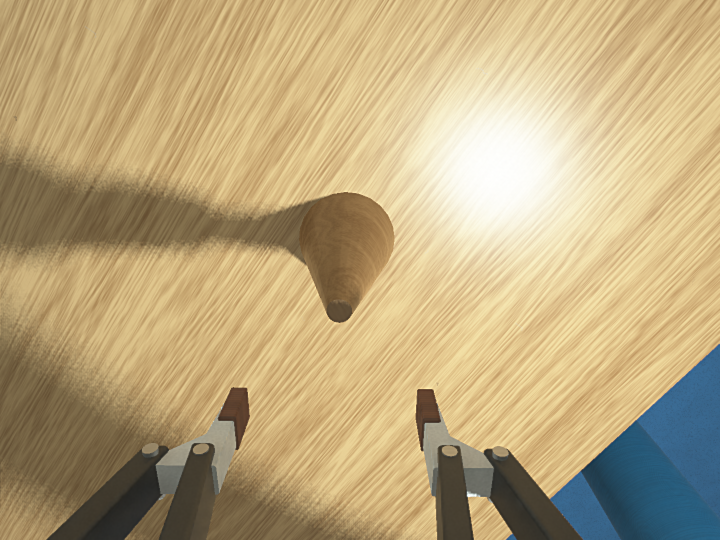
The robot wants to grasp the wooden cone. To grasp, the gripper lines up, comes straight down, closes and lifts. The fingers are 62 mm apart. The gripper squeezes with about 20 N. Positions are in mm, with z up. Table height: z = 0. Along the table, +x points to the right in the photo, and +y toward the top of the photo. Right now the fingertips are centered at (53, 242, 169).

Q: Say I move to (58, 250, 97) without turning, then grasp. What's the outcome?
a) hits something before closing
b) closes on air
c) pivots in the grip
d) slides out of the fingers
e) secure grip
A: e

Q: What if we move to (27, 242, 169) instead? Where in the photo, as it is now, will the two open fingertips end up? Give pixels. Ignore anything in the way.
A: (180, 402) and (347, 403)

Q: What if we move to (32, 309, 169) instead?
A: (166, 227) and (358, 229)

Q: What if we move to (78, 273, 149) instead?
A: (317, 302) and (477, 303)

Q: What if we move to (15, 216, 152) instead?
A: (174, 428) and (321, 429)
